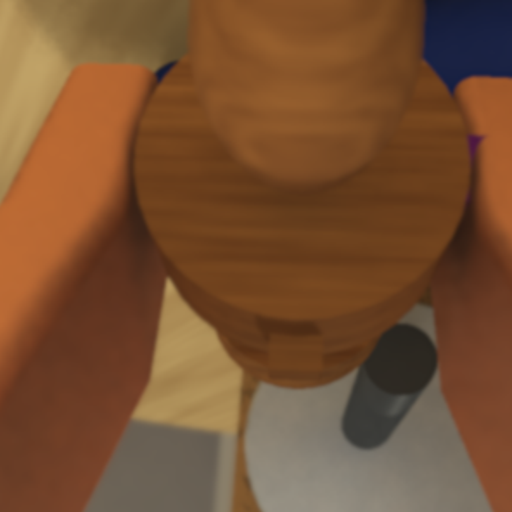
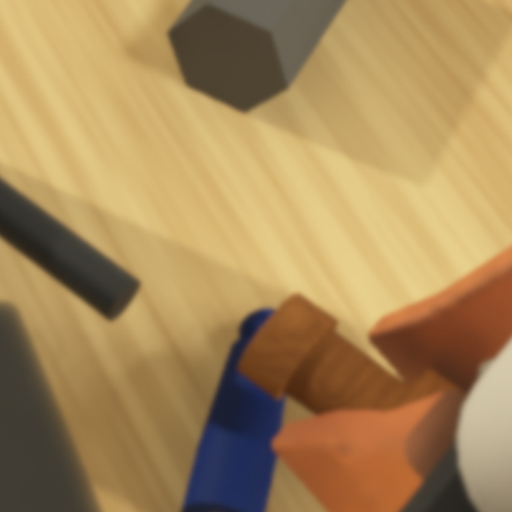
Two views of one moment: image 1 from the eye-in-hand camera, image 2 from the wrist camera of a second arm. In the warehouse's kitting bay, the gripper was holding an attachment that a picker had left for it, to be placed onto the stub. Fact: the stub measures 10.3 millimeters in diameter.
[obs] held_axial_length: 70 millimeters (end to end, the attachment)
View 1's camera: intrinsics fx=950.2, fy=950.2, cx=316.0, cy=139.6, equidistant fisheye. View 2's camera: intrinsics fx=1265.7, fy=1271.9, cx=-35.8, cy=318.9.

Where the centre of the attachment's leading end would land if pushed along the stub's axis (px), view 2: (167, 258)
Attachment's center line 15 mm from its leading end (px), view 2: (331, 377)
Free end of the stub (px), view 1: (400, 359)
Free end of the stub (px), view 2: (124, 301)
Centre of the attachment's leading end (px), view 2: (267, 331)
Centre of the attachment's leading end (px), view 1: (298, 303)
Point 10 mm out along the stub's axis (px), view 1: (409, 342)
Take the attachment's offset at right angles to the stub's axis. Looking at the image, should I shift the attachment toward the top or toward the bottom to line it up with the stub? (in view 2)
Shift it toward the bottom of the image.
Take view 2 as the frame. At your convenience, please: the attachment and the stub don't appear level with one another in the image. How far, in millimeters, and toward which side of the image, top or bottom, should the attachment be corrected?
Toward the bottom, 12.0 mm
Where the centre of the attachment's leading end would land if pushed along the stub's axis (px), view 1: (297, 353)
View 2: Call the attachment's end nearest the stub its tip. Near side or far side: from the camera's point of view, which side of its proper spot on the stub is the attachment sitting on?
Far side
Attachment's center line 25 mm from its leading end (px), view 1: (300, 225)
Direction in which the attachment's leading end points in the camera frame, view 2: [-0.74, -0.59, 0.34]
